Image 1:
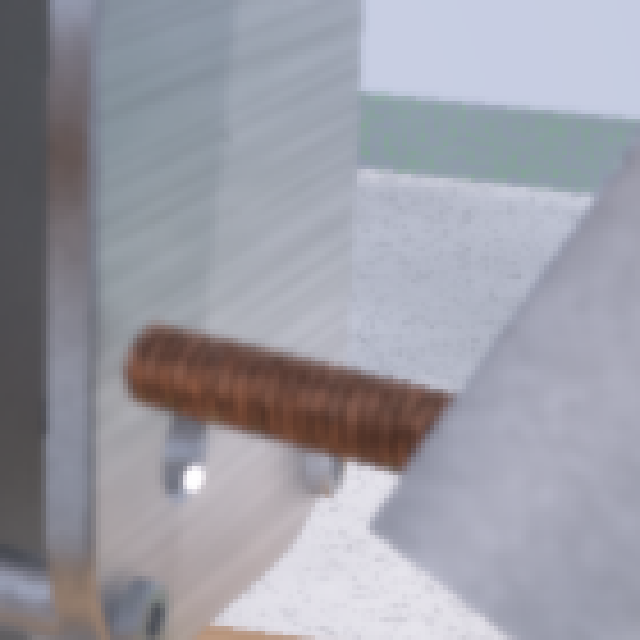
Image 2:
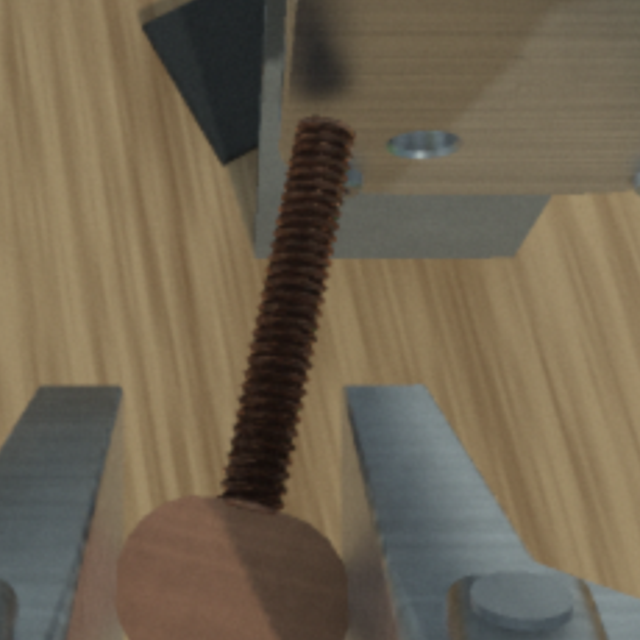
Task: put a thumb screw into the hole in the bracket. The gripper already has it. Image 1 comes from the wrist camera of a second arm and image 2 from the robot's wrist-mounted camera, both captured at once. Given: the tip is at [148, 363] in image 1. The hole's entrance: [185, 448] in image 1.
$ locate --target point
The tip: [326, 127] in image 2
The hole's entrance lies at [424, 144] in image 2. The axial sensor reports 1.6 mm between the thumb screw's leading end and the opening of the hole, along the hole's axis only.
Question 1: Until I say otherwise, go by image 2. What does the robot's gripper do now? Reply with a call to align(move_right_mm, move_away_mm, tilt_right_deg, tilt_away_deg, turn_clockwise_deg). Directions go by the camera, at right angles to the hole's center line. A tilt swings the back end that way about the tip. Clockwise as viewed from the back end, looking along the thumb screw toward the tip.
align(8.0, 9.2, 12, 2, 0)
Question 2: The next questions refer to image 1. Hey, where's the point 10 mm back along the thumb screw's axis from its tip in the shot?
[298, 401]
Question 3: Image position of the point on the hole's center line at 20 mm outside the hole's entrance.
[511, 510]
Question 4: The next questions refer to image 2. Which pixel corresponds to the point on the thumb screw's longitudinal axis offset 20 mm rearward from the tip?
[276, 375]
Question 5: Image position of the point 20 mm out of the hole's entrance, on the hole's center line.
[440, 382]
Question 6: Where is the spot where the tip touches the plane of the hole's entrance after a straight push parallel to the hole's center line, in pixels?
[326, 108]
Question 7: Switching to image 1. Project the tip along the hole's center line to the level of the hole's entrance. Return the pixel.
[122, 358]
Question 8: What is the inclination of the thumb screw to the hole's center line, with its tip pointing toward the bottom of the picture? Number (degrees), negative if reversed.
-4
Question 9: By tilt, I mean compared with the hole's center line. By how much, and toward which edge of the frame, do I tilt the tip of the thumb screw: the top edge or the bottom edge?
4° toward the bottom edge
